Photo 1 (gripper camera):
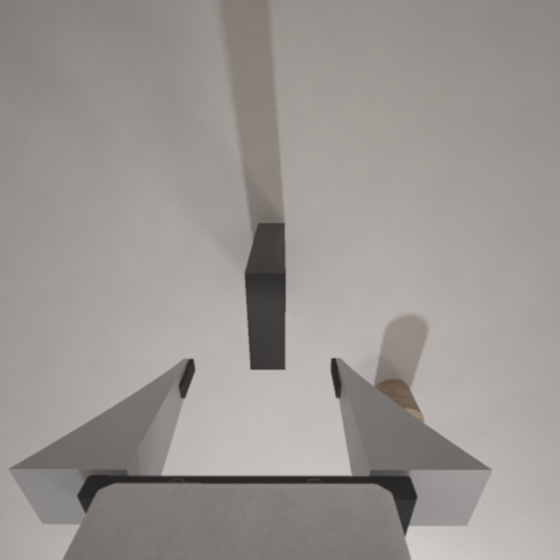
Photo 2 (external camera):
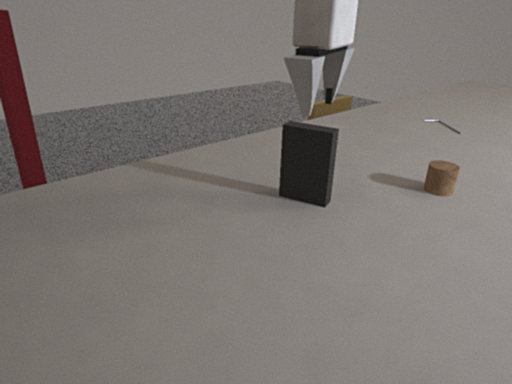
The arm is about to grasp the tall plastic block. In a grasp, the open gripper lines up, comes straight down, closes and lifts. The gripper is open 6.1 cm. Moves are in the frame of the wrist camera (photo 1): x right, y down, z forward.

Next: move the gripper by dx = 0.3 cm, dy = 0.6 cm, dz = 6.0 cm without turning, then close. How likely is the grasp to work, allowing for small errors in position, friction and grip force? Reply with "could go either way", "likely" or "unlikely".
could go either way

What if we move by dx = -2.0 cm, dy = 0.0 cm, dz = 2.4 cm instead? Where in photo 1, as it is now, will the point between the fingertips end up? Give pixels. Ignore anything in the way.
[227, 351]

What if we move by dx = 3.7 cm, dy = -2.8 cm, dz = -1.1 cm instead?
[351, 302]

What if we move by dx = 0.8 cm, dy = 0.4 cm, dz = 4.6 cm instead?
[279, 350]

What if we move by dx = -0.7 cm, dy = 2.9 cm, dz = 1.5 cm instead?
[250, 413]

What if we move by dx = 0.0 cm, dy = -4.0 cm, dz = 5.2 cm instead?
[267, 275]

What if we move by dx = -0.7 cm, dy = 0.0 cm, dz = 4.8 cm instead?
[255, 342]

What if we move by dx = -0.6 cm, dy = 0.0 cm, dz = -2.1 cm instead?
[243, 378]

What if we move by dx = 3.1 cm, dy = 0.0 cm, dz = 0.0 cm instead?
[332, 363]
